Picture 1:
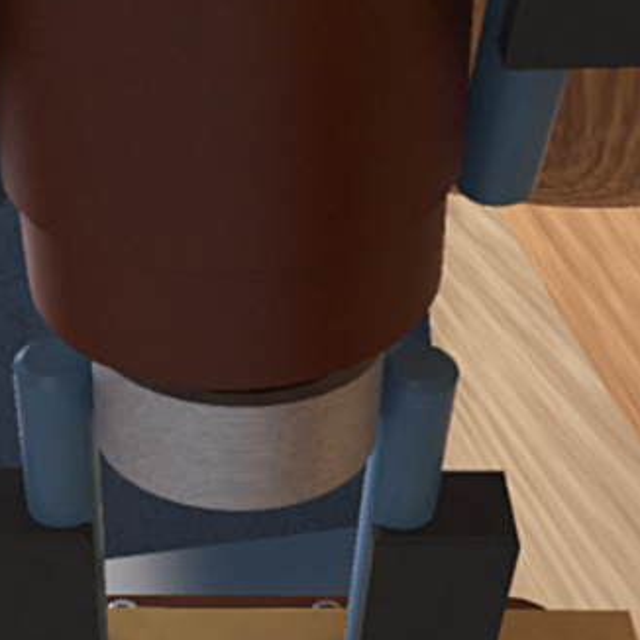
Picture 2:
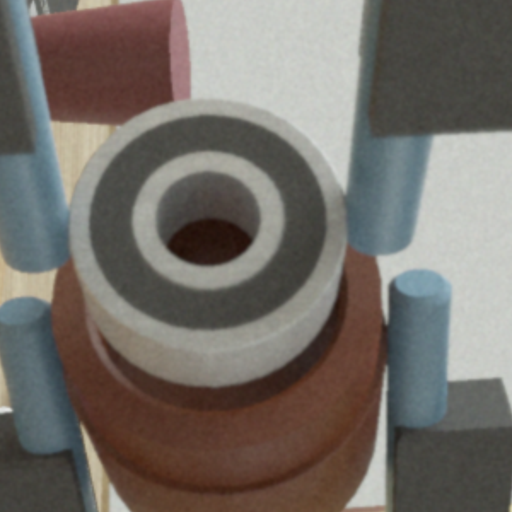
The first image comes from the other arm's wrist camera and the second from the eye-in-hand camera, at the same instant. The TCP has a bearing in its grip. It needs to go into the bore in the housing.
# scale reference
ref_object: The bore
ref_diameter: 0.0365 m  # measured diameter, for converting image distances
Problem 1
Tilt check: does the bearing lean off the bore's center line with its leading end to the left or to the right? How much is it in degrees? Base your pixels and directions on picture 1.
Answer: right, 3 deg
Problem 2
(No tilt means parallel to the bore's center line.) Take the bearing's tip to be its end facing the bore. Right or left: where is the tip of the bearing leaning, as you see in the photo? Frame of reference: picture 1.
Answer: right
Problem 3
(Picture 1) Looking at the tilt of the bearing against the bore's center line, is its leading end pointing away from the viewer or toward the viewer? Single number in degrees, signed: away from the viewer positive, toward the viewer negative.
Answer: 6
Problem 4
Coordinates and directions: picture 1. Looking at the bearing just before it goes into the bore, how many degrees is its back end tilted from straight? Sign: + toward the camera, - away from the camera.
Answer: +6°
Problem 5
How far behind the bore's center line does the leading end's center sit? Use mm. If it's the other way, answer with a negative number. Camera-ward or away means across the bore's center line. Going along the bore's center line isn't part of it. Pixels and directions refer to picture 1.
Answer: 0
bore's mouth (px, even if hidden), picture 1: (236, 259)
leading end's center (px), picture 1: (238, 324)
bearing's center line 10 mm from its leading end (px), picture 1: (237, 393)
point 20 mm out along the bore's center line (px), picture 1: (241, 389)
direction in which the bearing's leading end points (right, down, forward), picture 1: [0.03, -0.89, -0.45]
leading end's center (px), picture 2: (210, 262)
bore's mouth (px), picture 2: (216, 291)
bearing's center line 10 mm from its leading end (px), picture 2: (208, 232)
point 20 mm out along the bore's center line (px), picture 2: (204, 222)
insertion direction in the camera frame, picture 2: [0.05, 0.50, 0.87]
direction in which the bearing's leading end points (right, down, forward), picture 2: [-0.01, 0.41, 0.91]
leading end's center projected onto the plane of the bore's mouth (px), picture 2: (216, 293)
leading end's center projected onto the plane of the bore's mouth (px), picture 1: (236, 260)
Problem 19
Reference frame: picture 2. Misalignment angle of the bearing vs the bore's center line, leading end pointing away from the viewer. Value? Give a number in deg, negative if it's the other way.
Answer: 6
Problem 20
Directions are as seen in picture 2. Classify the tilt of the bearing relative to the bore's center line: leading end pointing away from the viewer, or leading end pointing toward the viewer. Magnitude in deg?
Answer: away, 6 deg
